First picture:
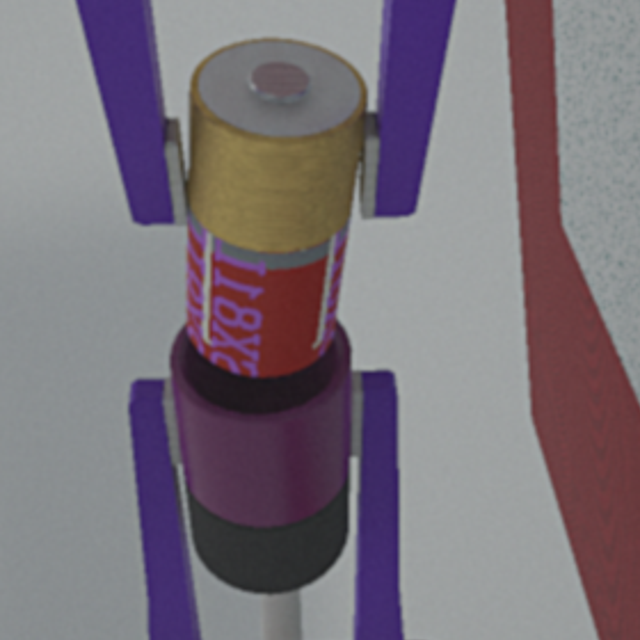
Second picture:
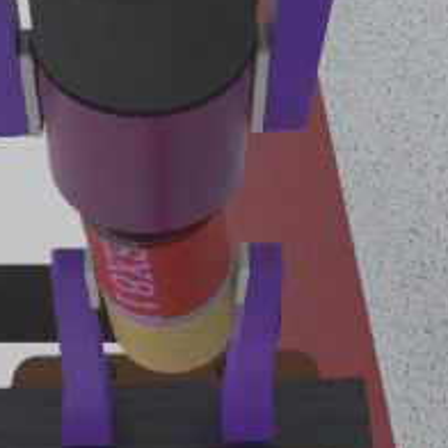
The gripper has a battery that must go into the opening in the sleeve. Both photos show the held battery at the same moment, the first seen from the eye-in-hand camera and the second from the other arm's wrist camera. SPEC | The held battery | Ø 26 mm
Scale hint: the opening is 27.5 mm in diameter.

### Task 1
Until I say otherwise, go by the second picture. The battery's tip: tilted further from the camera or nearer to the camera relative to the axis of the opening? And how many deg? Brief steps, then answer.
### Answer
Tip at (148, 183)
50 mm back along its center line: (173, 314)
If it were straight, that would be at (151, 329)
The difference has a component of 14.1 px further from the camera
At about 4.3 px/mm, that's 14.1 / 4.3 = 3.3 mm
Its tail end leans asin(3.3 / 50) = 4° that way, so its tip points nearer to the camera
Answer: Nearer, 4 deg
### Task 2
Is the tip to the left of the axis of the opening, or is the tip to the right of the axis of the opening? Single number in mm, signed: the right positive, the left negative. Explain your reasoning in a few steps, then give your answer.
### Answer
Tip at (148, 183), opening at (146, 153)
Gap along the axis ≈ 7.5 mm
Pushed straight in, it lands at (148, 155)
Its miss has a component of 1.6 px to the right
Scale that way ≈ 5.98 px/mm
Offset = 1.6 / 5.98 = 0.3 mm
Answer: 0.3
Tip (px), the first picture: (260, 319)
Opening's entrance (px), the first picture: (260, 351)
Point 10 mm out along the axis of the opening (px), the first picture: (258, 311)
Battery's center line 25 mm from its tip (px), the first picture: (269, 213)
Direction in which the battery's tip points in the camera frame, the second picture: [-0.10, -0.62, -0.78]
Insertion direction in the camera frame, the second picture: [-0.01, -0.68, -0.73]
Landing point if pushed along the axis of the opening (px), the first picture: (262, 349)
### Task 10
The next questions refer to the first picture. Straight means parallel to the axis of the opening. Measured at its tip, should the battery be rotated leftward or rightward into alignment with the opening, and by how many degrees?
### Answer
Rightward, 5°
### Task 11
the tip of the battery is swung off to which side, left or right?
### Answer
left
